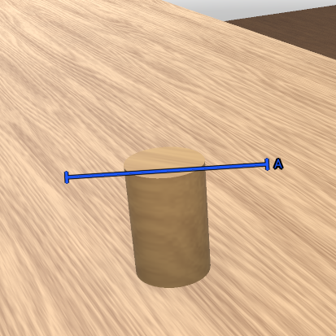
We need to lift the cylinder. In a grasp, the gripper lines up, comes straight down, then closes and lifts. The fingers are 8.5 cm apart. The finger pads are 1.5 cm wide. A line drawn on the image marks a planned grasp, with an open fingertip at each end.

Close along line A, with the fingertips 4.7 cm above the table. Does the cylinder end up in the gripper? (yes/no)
yes
